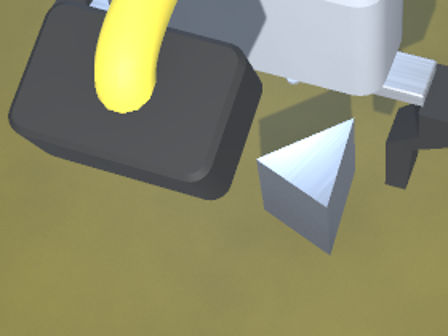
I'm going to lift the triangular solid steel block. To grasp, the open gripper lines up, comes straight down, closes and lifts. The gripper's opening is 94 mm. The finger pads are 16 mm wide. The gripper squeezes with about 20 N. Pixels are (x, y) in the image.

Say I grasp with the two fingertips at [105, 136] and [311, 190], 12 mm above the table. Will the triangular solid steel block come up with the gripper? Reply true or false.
false
